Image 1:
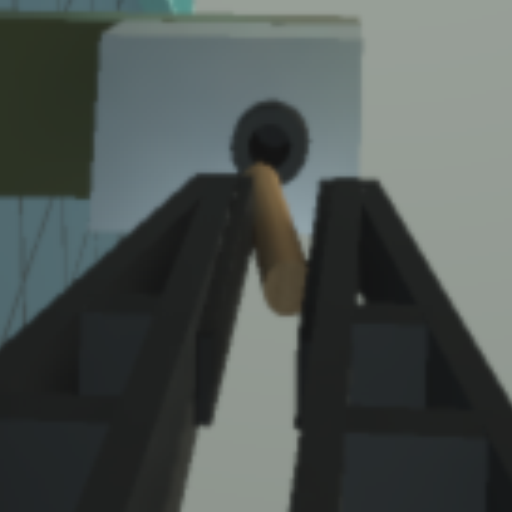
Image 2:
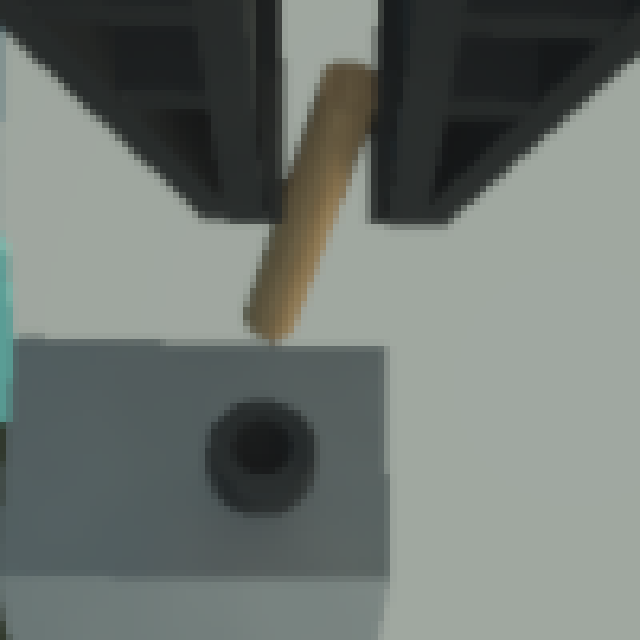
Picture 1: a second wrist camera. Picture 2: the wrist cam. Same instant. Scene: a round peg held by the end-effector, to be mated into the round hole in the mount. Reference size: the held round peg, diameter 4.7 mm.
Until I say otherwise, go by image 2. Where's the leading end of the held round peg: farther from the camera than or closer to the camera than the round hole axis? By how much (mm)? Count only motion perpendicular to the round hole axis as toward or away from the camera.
0.3 mm farther

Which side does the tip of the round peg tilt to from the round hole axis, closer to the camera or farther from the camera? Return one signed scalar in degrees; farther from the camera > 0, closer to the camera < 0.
1

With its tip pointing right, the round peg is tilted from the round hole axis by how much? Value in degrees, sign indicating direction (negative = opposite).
-8
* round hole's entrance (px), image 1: [269, 147]
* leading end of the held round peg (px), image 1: [258, 185]
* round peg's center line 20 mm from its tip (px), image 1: [273, 235]
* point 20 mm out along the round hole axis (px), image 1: [261, 179]
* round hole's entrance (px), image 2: [262, 447]
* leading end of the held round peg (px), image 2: [269, 317]
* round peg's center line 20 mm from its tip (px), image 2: [311, 199]
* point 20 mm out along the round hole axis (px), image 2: [268, 346]
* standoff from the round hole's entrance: 24.7 mm
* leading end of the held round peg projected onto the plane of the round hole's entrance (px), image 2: [262, 444]
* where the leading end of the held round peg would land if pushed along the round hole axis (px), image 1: [269, 144]
